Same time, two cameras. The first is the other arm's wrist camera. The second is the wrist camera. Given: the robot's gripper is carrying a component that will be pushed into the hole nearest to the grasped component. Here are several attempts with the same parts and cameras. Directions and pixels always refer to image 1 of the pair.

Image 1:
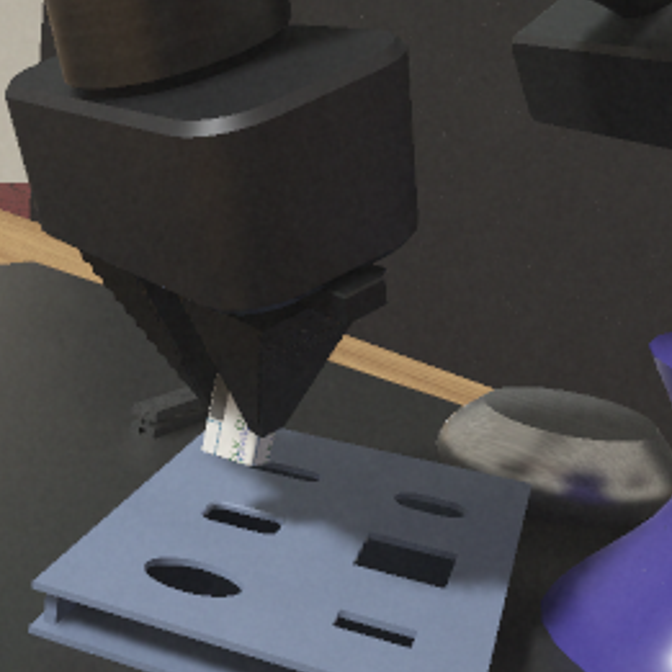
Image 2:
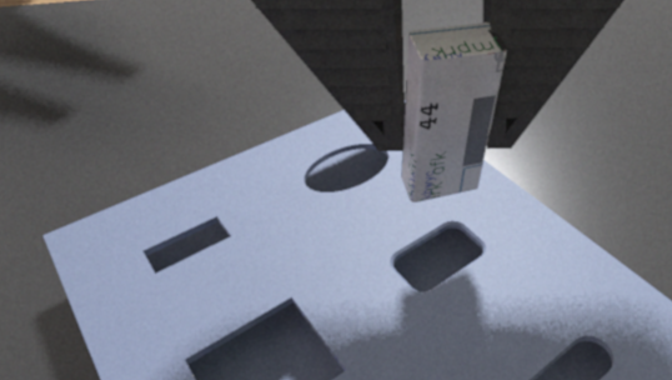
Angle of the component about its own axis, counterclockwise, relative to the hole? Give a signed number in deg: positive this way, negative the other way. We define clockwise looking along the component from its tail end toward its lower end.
-19

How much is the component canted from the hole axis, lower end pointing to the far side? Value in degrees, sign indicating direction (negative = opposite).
-9

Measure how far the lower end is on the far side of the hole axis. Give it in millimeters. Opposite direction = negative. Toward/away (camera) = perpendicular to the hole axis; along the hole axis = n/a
-3.1

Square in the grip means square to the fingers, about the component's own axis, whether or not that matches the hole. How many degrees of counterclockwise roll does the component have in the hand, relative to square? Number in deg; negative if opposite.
18
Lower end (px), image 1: (234, 457)
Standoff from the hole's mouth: 17.4 mm

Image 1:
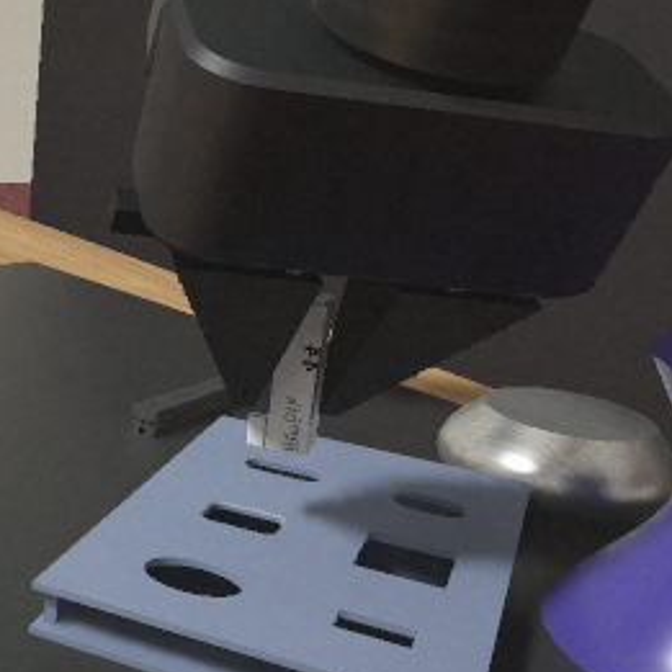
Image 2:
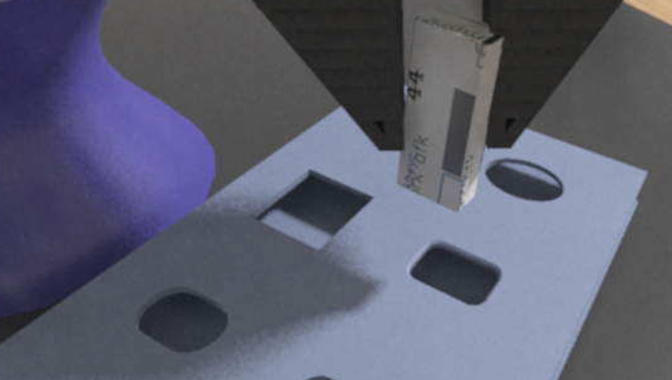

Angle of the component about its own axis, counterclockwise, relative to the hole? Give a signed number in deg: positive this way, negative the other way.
0

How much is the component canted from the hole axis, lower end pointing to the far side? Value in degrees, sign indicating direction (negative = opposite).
5

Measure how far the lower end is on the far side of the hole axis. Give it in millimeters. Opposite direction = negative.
-1.8

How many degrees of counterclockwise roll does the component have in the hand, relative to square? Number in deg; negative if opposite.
-31
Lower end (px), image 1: (280, 443)
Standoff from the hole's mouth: 22.4 mm

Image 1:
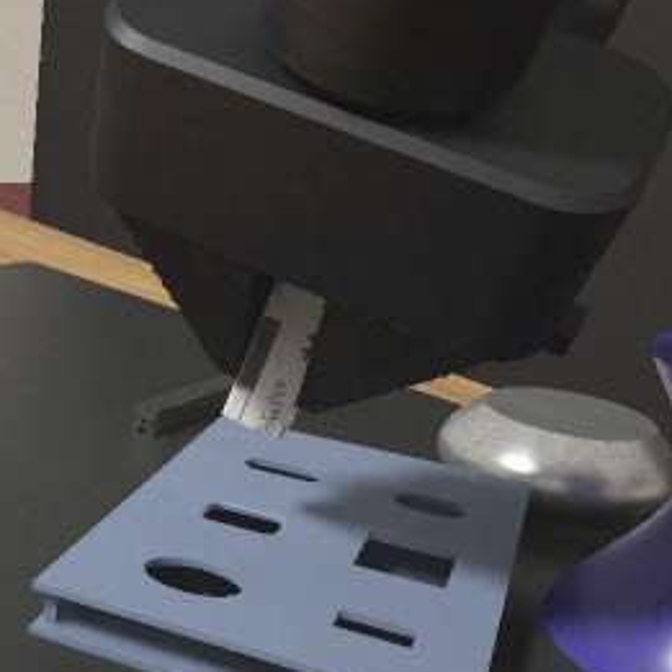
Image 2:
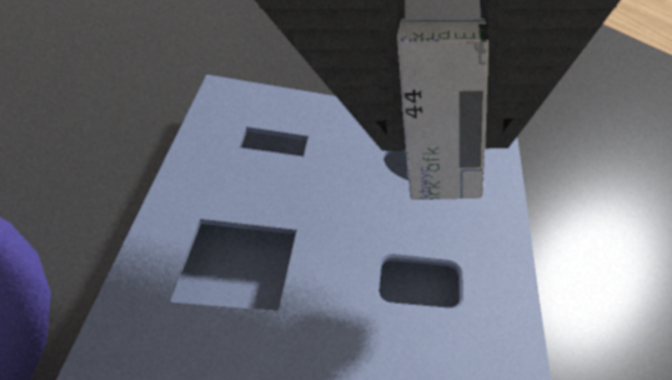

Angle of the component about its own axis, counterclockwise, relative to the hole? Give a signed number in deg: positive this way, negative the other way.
0

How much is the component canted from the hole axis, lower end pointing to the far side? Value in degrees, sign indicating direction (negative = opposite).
8

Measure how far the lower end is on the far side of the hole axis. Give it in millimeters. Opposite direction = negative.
-5.6

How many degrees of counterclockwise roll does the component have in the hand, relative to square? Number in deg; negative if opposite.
0
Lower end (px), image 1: (255, 421)
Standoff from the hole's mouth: 28.2 mm
